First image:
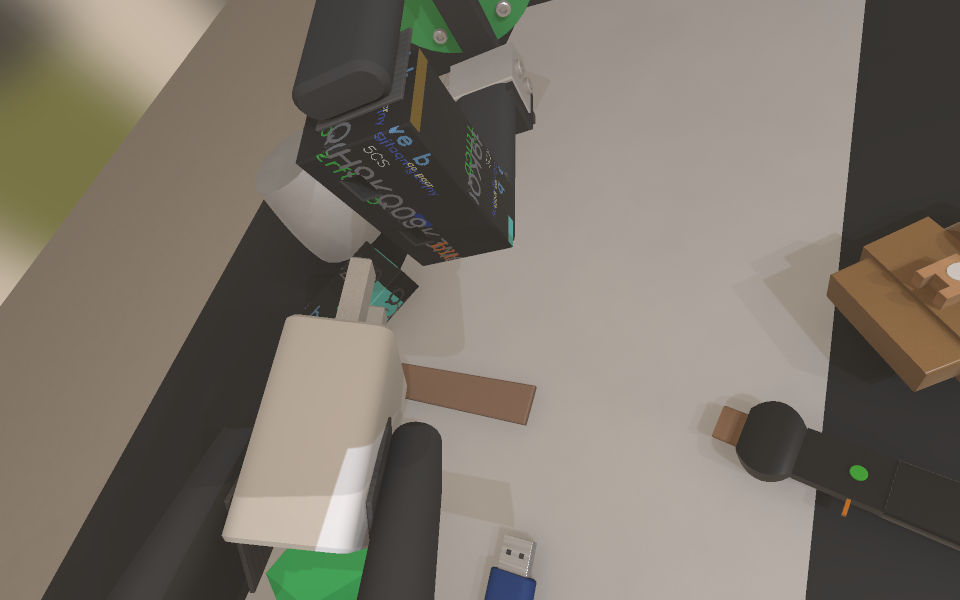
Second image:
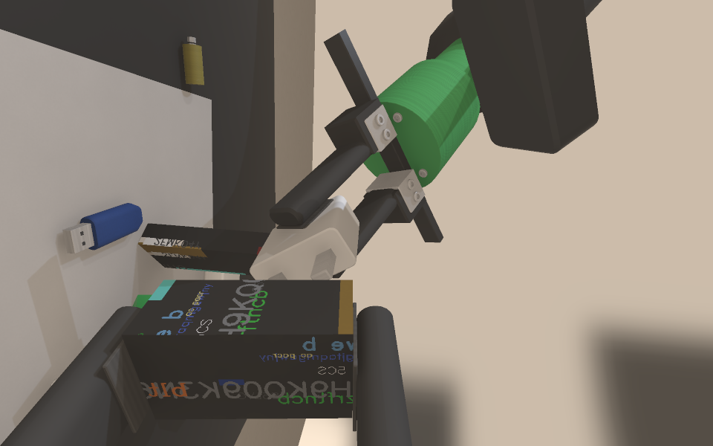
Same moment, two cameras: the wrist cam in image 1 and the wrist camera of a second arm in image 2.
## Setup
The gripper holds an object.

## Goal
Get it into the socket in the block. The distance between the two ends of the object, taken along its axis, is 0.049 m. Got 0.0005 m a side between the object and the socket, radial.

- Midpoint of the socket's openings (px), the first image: [391, 214]
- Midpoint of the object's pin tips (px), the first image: [371, 289]
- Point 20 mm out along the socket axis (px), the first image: [381, 290]
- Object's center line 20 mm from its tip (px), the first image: [352, 379]
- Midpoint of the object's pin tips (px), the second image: [293, 291]
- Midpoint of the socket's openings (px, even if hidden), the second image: [272, 337]
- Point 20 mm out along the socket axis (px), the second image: [284, 292]
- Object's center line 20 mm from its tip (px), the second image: [304, 260]
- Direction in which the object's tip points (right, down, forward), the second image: [-0.04, 0.43, -0.90]
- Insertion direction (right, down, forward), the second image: [0.01, 0.46, -0.89]
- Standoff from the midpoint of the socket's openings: 21.1 mm
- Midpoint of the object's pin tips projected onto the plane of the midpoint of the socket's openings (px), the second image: [283, 337]
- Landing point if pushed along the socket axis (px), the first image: [383, 208]

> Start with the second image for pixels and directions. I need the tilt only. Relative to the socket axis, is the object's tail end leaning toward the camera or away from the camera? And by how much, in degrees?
Away, 1°

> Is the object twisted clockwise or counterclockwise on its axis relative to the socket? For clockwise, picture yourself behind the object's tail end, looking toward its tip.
Clockwise

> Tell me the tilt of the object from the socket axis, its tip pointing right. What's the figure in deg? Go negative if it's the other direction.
-4

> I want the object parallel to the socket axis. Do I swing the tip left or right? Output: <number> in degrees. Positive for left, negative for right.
-4

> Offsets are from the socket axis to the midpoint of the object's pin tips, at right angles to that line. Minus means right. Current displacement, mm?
-3.0 mm

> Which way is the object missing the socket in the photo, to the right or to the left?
It's missing it to the right.
